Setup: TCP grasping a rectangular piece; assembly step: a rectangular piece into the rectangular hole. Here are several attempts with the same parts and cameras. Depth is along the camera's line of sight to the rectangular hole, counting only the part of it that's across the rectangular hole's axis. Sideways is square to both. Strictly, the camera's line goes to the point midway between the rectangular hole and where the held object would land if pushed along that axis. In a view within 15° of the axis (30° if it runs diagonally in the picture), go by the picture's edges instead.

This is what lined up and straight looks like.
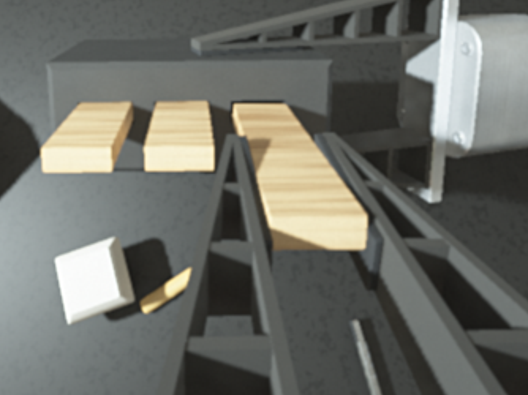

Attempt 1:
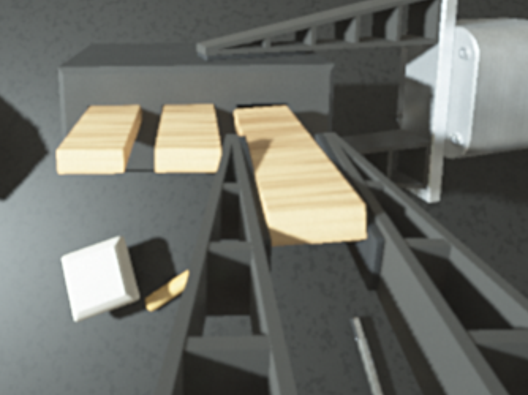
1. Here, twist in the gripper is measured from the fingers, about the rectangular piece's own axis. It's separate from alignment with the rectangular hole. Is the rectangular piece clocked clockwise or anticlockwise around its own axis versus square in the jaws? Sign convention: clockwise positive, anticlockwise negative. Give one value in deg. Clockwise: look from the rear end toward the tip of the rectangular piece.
-4
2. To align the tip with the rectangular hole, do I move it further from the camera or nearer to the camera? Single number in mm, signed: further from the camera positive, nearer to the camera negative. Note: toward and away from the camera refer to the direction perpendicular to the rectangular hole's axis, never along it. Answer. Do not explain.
1.7

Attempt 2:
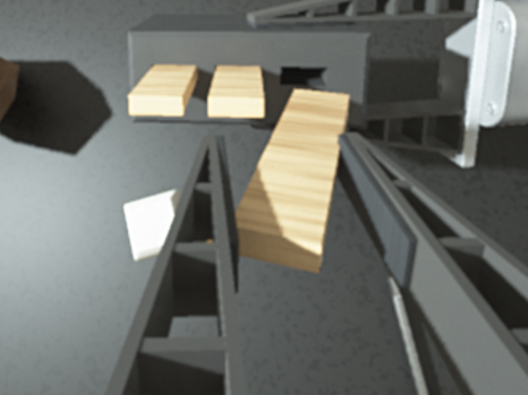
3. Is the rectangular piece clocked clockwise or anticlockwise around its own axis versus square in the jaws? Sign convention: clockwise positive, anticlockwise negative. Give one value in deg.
-1

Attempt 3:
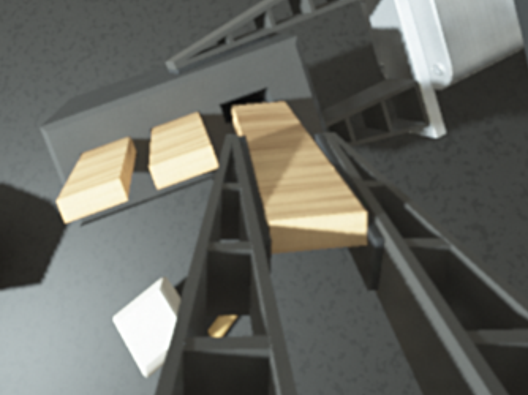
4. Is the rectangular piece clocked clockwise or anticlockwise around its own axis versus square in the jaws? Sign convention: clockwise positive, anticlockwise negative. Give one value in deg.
-5
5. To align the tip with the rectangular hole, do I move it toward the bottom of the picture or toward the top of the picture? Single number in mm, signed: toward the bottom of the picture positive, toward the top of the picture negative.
-0.6
